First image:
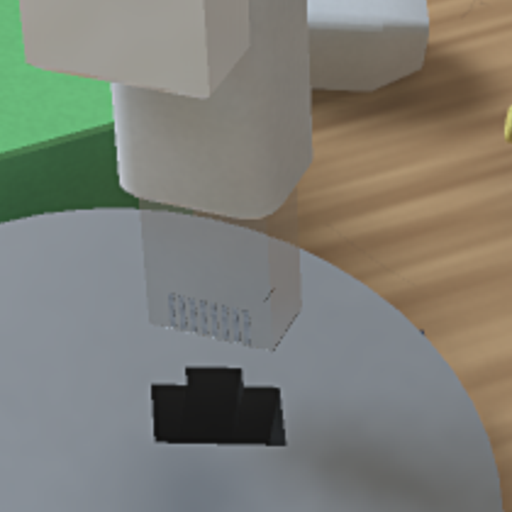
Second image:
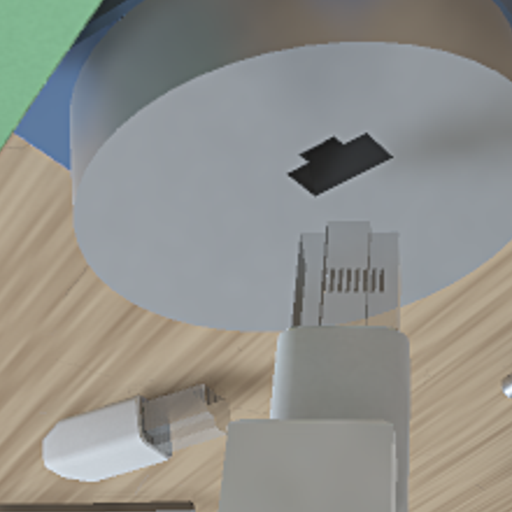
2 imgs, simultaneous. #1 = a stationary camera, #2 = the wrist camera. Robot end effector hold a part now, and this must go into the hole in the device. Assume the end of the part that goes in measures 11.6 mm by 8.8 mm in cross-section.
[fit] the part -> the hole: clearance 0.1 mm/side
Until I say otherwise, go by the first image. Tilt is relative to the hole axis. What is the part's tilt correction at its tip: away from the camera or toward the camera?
The tip needs 9.9° away from the camera.
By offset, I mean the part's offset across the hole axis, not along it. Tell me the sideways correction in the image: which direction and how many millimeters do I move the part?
Right, 0.7 mm
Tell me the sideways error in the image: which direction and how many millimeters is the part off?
Left, 0.7 mm
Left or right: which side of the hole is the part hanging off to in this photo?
left
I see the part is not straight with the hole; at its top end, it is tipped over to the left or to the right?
It is tipped to the left.
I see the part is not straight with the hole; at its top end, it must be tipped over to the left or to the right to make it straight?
It must be tipped to the right.
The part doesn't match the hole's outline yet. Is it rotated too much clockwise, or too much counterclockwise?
It's rotated too much clockwise.
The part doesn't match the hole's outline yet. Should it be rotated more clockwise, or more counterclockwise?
It should be rotated more counterclockwise.
